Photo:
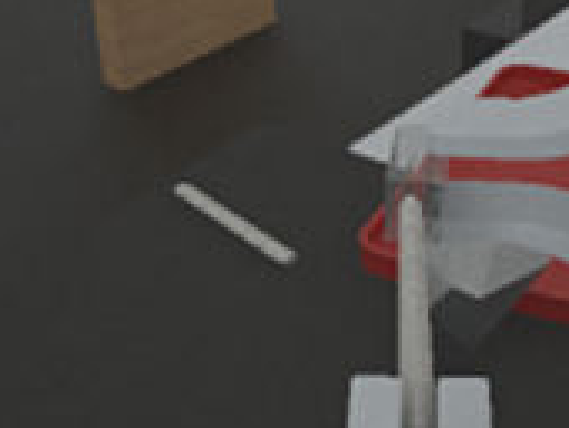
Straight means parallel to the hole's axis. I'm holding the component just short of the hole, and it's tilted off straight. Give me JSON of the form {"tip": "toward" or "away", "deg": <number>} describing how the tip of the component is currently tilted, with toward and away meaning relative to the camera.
{"tip": "away", "deg": 10}
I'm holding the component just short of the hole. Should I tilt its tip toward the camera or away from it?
Toward the camera.
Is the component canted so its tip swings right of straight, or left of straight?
Left
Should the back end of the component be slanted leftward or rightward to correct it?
It should be slanted leftward.
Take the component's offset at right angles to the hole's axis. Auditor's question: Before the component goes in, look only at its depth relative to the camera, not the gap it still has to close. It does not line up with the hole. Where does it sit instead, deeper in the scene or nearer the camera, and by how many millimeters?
Nearer the camera, 11.1 mm
